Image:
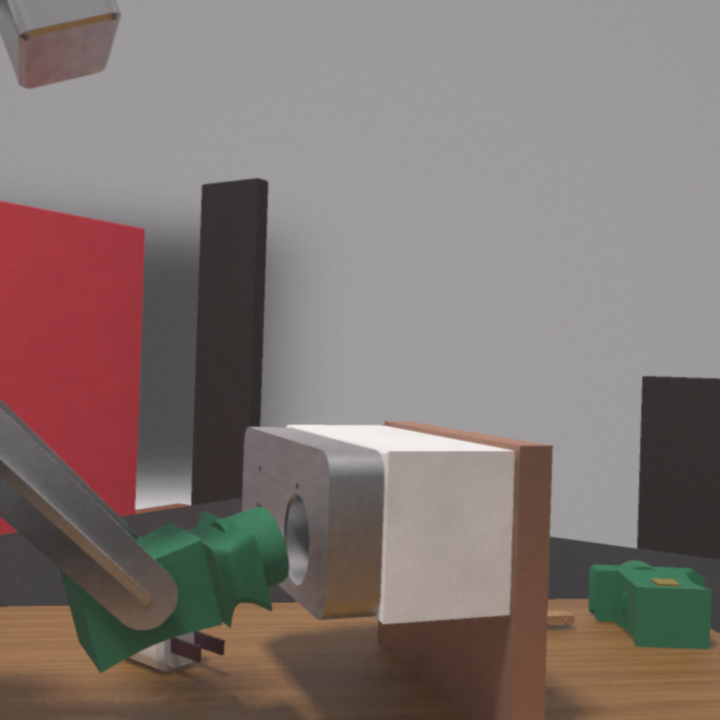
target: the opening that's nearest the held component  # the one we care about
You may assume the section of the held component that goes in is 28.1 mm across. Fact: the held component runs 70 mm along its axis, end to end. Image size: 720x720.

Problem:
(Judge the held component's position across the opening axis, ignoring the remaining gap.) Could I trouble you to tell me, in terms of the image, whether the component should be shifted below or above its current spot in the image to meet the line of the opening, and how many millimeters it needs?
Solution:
Above, 1.3 mm

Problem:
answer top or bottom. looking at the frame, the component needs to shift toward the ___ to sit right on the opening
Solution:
top

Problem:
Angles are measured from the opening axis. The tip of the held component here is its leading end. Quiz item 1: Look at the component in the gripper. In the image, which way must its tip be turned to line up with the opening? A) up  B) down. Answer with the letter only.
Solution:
B

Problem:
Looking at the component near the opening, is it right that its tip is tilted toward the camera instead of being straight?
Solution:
No

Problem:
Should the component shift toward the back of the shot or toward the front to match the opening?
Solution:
Toward the back

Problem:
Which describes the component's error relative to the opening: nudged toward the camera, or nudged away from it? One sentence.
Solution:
It's nudged toward the camera.
